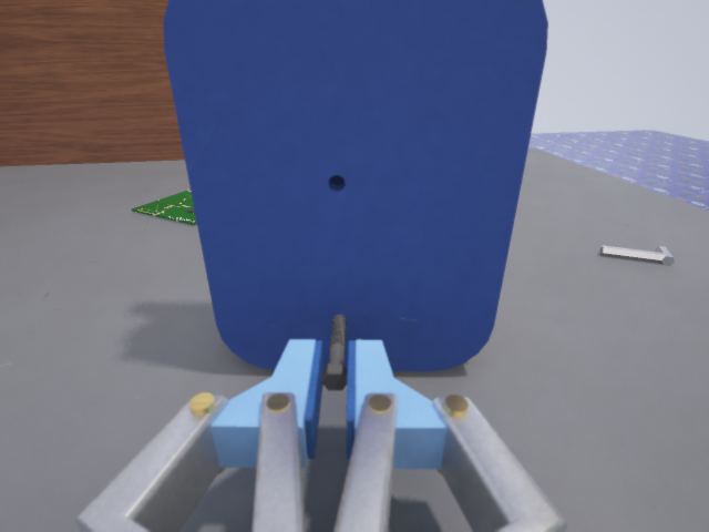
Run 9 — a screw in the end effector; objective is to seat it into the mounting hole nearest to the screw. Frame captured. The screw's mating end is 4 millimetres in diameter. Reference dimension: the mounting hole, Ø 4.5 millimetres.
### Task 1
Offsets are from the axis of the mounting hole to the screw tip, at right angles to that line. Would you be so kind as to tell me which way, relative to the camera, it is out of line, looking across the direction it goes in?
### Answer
Toward the camera
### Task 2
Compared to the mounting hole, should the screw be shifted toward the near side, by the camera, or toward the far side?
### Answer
Toward the far side, 2.9 mm.
